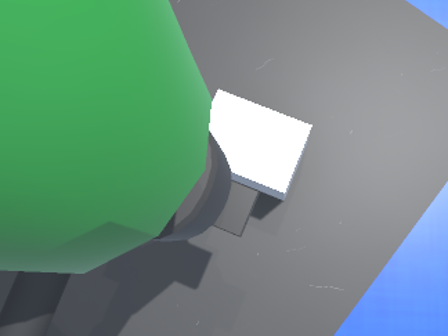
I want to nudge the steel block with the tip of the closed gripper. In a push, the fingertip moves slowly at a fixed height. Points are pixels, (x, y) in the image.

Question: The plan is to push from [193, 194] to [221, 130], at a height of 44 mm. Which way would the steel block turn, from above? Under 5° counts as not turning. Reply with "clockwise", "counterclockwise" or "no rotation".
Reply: clockwise
